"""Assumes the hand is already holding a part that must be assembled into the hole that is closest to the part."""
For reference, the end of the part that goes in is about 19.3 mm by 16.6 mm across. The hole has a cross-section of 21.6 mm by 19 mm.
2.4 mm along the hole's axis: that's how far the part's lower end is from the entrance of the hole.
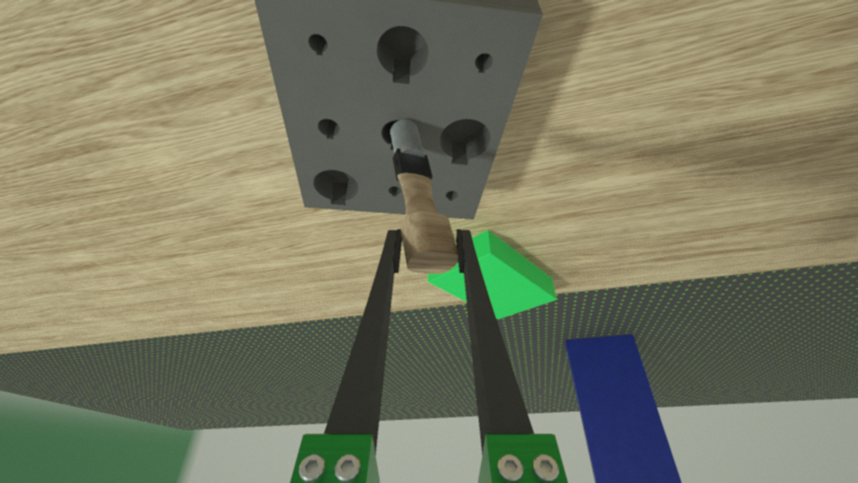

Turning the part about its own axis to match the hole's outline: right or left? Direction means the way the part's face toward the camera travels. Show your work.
Across its tip, its midline runs from [392, 127] to [415, 133]
Matched to the hole, that would run from [391, 130] to [416, 130]
So it's rolled about 18° right
So: left

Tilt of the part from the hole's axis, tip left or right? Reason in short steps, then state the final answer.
Tip at [404, 130]
50 mm back along its center line: [417, 190]
If it were straight, that would be at [400, 191]
The difference has a component of 16.8 px right
At about 1.88 px/mm, that's 16.8 / 1.88 = 8.9 mm
Its tail end leans asin(8.9 / 50) = 10° that way, so its tip points left
So: left

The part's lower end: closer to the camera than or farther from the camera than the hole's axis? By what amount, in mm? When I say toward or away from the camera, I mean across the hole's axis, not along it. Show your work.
Tip at [404, 130], hole at [398, 134]
Gap along the axis ≈ 2.4 mm
Pushed straight in, it lands at [404, 127]
Its miss has a component of 6.9 px closer to the camera
Scale that way ≈ 1.32 px/mm
Offset = 6.9 / 1.32 = 5.2 mm
So: 5.2 mm closer

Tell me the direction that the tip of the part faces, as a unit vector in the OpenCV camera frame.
[-0.18, -0.81, 0.56]

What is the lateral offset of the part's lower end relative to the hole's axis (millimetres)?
6.3
